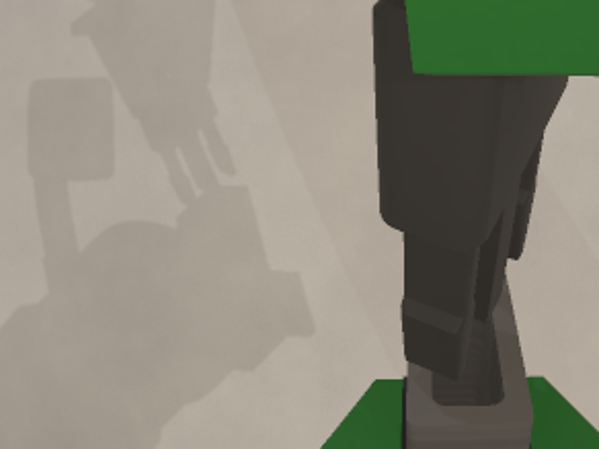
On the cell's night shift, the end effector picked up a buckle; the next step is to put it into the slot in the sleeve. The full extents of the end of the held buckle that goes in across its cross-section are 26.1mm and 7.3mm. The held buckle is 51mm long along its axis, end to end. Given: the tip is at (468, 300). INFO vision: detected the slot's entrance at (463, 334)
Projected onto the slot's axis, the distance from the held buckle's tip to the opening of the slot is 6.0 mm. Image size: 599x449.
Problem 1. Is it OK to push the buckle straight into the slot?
Not yet. Swing the buckle's back end 2° left and 18° away from the camera, pivoting on its tip. Roll it 26° counterclockwise, as seen from its back end. Then push it straight in.

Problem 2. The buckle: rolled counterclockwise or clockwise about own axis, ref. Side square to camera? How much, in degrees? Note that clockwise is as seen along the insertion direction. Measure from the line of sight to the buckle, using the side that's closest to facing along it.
clockwise, 18°

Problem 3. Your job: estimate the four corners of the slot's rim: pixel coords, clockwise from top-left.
(429, 278), (486, 277), (506, 404), (432, 406)

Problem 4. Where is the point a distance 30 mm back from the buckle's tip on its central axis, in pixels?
(486, 128)

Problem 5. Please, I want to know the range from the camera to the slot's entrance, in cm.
9.4 cm

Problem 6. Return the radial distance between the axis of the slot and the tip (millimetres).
0.5 mm
